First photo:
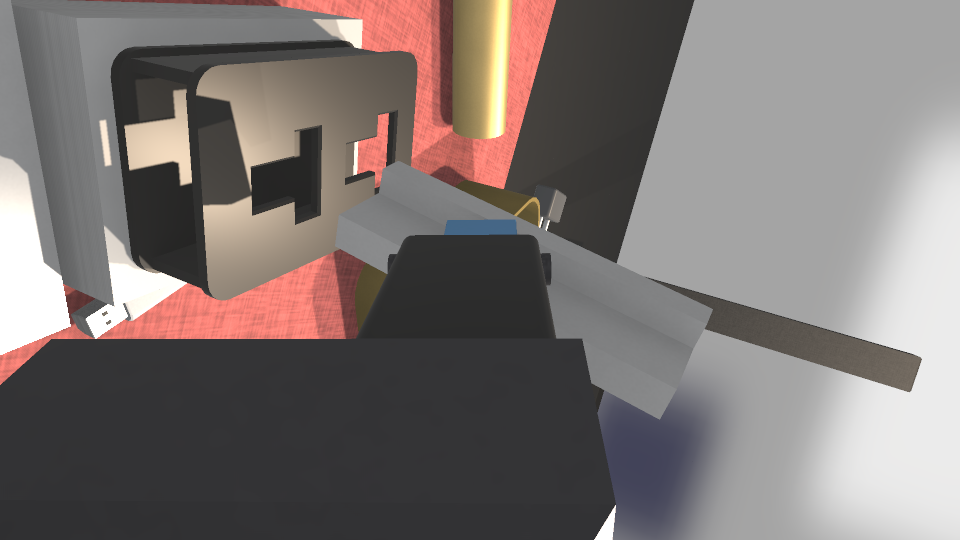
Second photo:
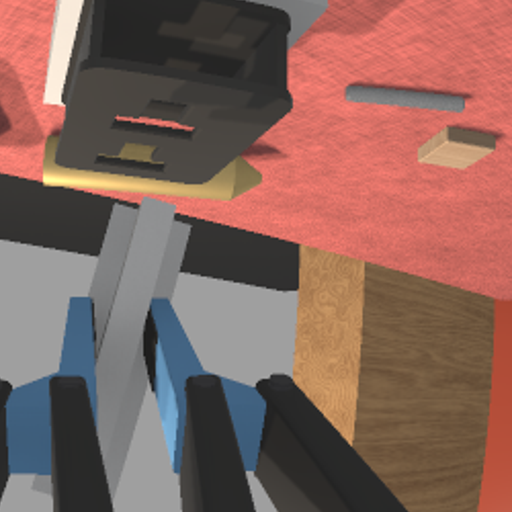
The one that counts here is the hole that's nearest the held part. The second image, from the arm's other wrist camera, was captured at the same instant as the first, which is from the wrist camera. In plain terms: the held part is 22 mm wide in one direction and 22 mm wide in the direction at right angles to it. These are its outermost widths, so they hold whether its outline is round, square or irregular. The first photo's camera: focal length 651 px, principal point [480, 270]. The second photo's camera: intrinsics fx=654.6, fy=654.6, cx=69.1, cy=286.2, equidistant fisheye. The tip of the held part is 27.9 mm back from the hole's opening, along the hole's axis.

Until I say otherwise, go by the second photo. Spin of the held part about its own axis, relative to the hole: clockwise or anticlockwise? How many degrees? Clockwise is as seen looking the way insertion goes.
anticlockwise, 6 degrees

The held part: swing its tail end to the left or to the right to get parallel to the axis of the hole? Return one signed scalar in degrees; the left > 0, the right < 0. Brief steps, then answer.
Leading end at [155, 210]
50 mm back along its center line: [103, 392]
If it were straight, that would be at [138, 398]
The difference has a component of 35.6 px to the left
At about 3.85 px/mm, that's 35.6 / 3.85 = 9.2 mm
Its tail end leans asin(9.2 / 50) = 11° that way, so its leading end points to the right
Final answer: -11

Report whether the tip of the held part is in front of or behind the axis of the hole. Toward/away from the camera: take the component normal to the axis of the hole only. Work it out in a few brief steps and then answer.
The second photo: leading end at [155, 210], hole at [161, 119]
The first photo: leading end at [365, 214], hole at [288, 180]
Let g be the gap along the axis, d the offset away from the second photo's camera, and s the offset to the right in the second photo
s ≈ 0.0 mm
In the second photo it looks 24.4 mm out along the axis: 0.93 g + 0.37 d = 24.4
In the first photo it looks 2.4 mm across the axis (down is positive): -0.58 d - 0.82 s = 2.4
Solving: g = 27.9 mm, d = -4.1 mm
Final answer: in front

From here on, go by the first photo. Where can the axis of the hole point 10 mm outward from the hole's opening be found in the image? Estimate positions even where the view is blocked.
[318, 189]

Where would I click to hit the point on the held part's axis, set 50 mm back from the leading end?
[549, 307]

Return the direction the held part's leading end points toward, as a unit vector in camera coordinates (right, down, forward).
[-0.86, -0.43, 0.28]

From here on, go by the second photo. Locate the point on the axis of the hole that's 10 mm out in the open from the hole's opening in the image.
[159, 152]

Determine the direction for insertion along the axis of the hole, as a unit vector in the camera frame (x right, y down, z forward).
[0.10, -0.99, 0.11]

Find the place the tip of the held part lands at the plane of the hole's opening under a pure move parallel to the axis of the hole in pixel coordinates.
[161, 113]

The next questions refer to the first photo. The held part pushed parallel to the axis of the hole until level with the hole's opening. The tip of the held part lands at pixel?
[277, 187]

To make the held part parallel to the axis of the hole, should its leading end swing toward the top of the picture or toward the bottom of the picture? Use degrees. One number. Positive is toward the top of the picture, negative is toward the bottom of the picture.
-9

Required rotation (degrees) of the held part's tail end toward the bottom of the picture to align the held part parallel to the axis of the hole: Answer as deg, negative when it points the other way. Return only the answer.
-9

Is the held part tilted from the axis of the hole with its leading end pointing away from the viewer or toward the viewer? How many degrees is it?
toward, 5 degrees
